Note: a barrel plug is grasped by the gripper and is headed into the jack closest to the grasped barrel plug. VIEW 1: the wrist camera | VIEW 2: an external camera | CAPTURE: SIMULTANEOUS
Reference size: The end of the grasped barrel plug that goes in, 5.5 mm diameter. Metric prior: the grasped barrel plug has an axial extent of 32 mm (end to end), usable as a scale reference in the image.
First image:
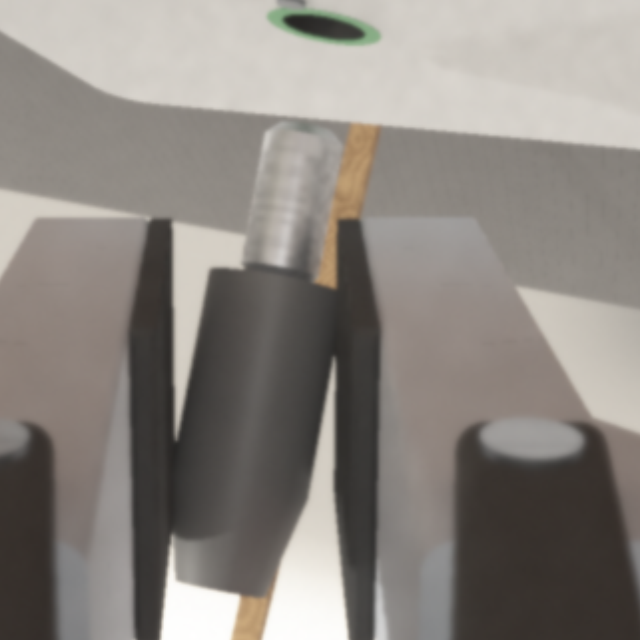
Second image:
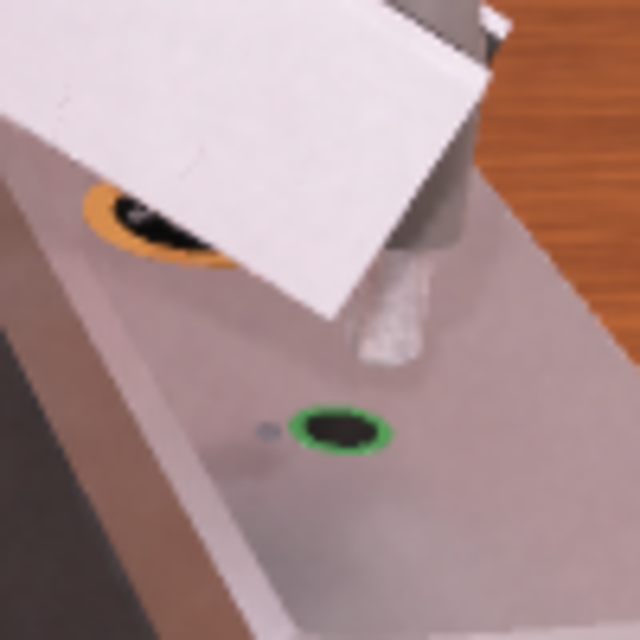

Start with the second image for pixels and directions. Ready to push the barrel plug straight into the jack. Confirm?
No. Move the barrel plug 3 mm left. Then slide it straight in.
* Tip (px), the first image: (306, 128)
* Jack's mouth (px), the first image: (323, 26)
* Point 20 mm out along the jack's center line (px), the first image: (268, 308)
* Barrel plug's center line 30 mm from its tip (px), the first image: (225, 556)
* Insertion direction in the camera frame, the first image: [0.19, -0.97, 0.17]
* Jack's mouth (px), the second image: (340, 430)
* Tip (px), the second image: (382, 355)
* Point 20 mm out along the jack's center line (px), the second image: (365, 193)
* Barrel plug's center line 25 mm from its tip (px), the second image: (422, 52)
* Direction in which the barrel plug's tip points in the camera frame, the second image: [-0.12, 0.90, 0.42]
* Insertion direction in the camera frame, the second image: [-0.10, 0.90, 0.42]
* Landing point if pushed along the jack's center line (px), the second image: (374, 434)
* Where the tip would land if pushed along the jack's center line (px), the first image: (324, 36)
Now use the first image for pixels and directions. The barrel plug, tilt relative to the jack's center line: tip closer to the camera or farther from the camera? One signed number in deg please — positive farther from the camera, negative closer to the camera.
-1.1
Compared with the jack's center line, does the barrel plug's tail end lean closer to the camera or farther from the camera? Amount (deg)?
Farther, 1.1°
